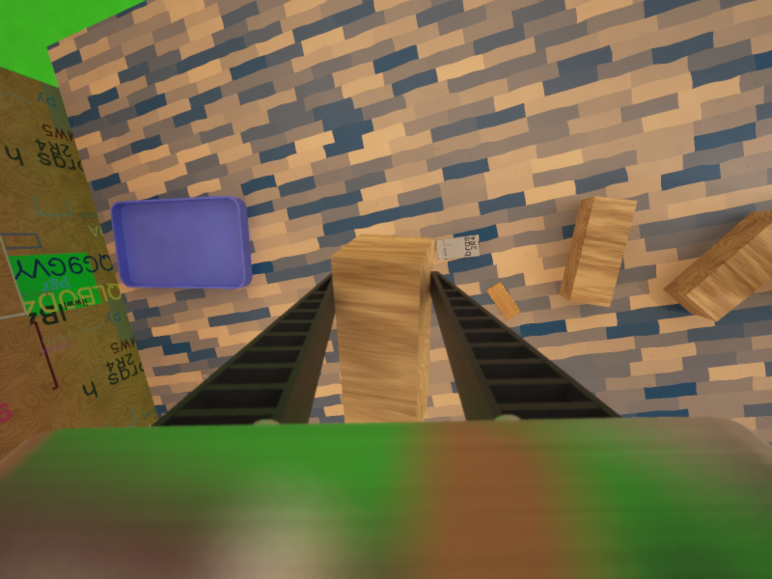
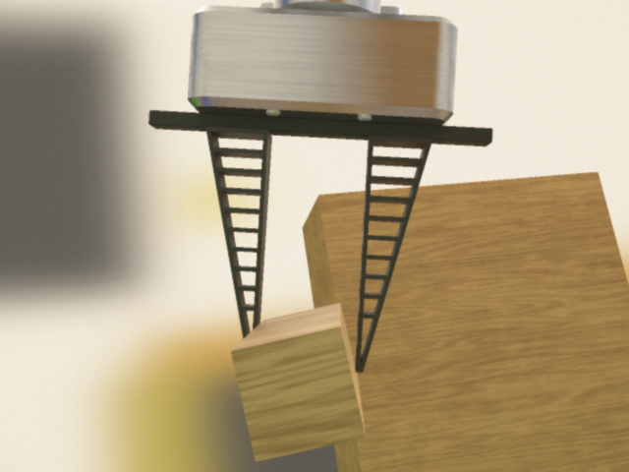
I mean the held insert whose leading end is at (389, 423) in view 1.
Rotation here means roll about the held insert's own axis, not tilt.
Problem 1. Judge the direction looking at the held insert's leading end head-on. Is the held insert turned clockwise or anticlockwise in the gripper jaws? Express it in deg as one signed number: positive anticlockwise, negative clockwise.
16

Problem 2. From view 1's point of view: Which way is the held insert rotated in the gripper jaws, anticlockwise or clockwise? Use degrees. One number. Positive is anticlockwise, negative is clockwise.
-16

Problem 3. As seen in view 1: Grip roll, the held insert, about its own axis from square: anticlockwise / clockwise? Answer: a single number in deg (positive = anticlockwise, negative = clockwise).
-16
